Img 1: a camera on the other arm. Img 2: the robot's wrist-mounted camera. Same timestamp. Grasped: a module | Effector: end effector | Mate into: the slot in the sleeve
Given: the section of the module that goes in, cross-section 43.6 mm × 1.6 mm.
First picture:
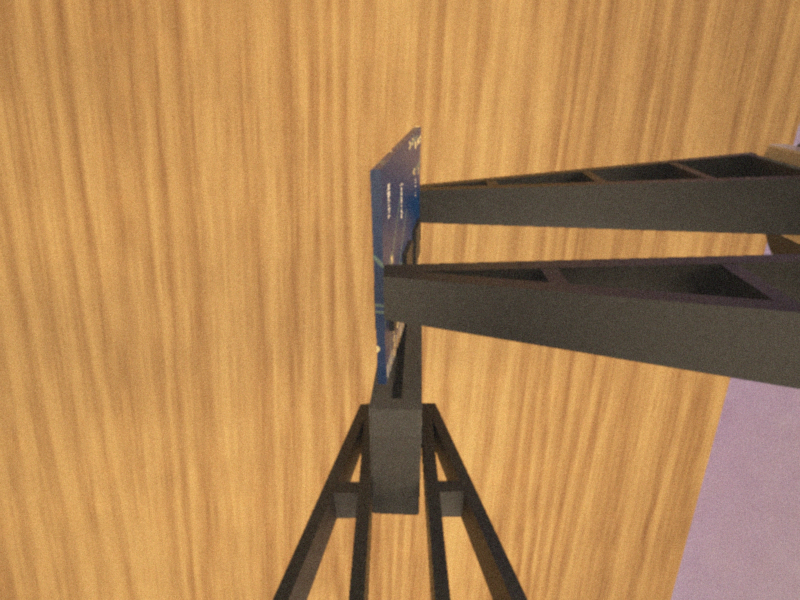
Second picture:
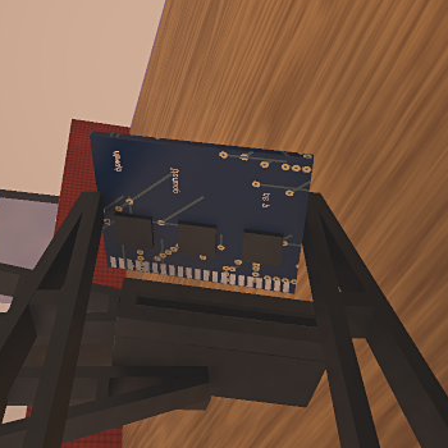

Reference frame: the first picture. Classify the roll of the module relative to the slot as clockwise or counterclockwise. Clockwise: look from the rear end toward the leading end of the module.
clockwise

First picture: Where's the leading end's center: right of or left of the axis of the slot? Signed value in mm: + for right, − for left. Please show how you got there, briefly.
Leading end at x=401, y=322, slot at x=400, y=347
Gap along the axis ≈ 11.4 mm
Pushed straight in, it lands at x=401, y=365
Its miss has a component of 0.6 px right
Scale that way ≈ 3.95 px/mm
Offset = 0.6 / 3.95 = 0.2 mm
Answer: 0.2

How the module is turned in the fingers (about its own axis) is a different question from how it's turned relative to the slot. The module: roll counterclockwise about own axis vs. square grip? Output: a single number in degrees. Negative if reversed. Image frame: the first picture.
-9

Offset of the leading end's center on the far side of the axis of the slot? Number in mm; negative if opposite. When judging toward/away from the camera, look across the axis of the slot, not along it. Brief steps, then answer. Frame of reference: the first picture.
The first picture: leading end at x=401, y=322, slot at x=400, y=347
The second picture: leading end at x=199, y=277, slot at x=228, y=310
Let g be the gap along the axis, d the offset away from the first picture's camera, and s the offset to the right in the first picture
s ≈ 0.1 mm
In the first picture it looks 5.9 mm out along the axis: 0.88 g + 0.47 d = 5.9
In the second picture it looks -8.5 mm across the axis (right is positive): 0.95 d + 0.3 s = -8.5
Solving: g = 11.5 mm, d = -9.0 mm
Answer: -9.0

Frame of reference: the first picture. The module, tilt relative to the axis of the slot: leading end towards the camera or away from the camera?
away

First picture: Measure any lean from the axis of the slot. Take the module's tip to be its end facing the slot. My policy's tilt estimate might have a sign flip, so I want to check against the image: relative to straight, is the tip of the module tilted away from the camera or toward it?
The tip is tilted away from the camera.

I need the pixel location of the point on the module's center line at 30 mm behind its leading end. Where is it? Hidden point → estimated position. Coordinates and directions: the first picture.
x=401, y=195

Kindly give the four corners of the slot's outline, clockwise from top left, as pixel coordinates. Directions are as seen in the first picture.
x=400, y=313, x=407, y=314, x=401, y=397, x=391, y=396

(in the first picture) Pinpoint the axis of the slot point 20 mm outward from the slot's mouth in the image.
x=401, y=275

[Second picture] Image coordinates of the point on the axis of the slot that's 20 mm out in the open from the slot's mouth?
x=243, y=256

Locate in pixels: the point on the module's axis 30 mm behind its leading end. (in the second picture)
x=198, y=182

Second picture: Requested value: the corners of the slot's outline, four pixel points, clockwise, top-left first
x=139, y=294, x=316, y=317, x=317, y=325, x=137, y=302

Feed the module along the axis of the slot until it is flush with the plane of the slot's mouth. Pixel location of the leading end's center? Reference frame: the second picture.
x=192, y=307

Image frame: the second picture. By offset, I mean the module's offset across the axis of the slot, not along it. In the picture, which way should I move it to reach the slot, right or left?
right

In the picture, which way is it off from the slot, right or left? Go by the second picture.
left

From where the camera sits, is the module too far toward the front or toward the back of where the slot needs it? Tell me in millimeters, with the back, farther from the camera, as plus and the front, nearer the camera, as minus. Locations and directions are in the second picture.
-2.3 mm
